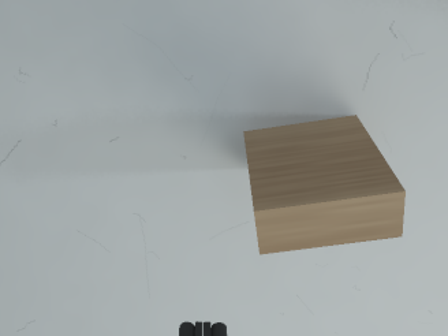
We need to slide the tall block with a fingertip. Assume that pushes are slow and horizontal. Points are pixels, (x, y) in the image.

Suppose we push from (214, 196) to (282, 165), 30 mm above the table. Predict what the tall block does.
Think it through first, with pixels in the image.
In the image, it goes mostly right.
The center of mass is at (312, 177). Projected to the push's height, it's at (309, 168).
The push's line passes above the center of mass.
Pushing right, above the center of mass, turns it clockwise.
Answer: It slides, and turns clockwise by about 15° (seen from above).
